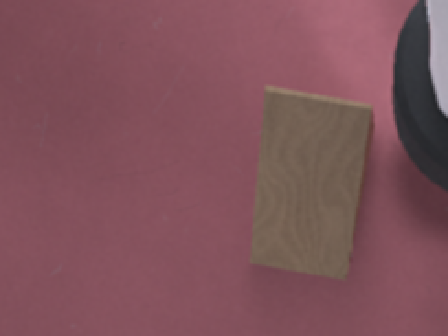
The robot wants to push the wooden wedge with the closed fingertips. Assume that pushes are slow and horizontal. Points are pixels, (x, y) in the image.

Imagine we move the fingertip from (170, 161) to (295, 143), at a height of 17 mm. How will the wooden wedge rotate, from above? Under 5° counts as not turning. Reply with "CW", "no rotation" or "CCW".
CW
